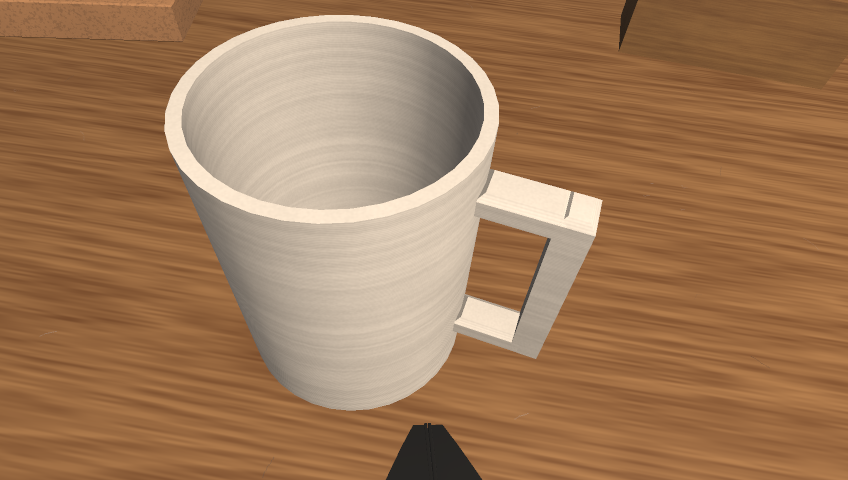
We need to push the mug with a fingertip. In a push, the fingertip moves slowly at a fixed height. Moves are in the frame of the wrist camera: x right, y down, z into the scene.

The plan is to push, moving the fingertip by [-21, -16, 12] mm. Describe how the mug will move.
It slides, and turns clockwise by about 10° (seen from above).

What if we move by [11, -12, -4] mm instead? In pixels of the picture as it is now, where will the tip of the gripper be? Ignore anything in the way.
[464, 397]

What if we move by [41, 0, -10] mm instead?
[573, 446]

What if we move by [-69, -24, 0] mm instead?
[200, 353]

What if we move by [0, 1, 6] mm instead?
[427, 430]

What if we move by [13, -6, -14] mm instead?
[472, 431]

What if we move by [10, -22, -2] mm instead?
[459, 362]
